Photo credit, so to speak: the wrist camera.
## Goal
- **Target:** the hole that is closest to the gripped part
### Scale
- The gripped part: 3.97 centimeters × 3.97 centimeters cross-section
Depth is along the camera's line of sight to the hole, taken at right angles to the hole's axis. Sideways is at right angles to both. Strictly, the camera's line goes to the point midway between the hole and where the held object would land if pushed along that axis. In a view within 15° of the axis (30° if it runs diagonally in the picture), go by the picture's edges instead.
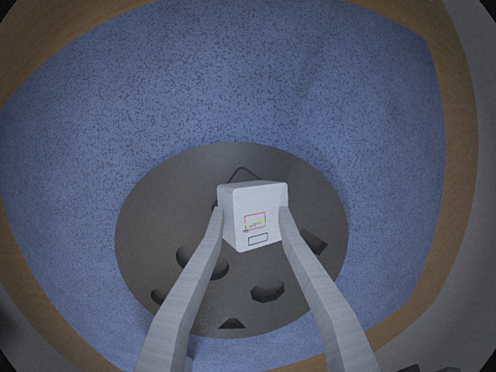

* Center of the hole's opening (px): [246, 202]
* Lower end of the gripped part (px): [243, 208]
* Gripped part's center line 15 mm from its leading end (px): [253, 212]
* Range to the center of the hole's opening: 14.9 cm
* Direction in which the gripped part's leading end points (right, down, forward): [-0.48, -0.09, 0.87]
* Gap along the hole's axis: 11.5 mm
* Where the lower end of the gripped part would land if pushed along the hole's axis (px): [241, 203]
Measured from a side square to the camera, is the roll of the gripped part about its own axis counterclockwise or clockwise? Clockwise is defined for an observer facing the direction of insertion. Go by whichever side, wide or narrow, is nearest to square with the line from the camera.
Counterclockwise
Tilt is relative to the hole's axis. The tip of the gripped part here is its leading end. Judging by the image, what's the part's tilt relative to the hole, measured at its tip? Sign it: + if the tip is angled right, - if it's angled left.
-21°
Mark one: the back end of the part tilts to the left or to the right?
right
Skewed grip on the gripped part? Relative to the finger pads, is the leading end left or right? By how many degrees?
28° left
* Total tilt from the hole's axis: 21°
